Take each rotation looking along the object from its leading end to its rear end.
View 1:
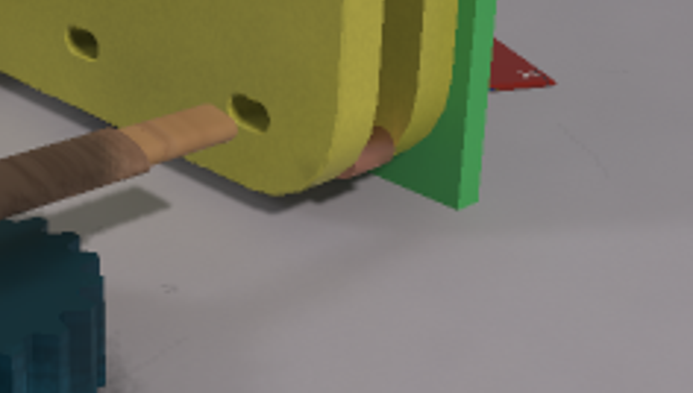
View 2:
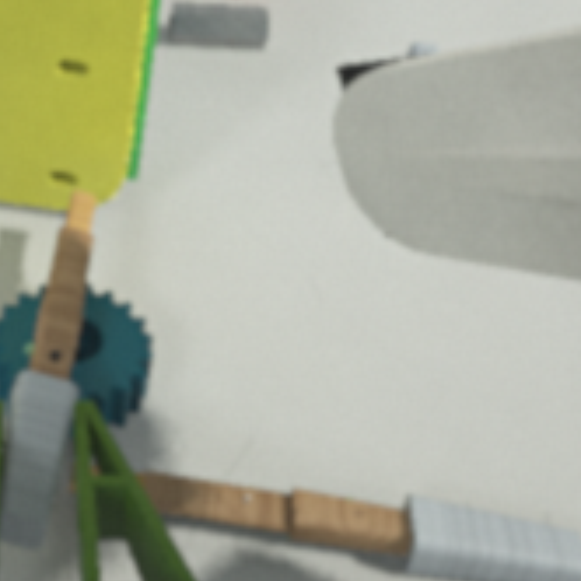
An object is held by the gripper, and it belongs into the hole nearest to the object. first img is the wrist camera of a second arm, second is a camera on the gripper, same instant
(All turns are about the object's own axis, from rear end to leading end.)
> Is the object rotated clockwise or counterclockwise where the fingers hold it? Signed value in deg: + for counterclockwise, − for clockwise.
14
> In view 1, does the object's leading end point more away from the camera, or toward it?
Away
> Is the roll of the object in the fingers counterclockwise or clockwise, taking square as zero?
Counterclockwise
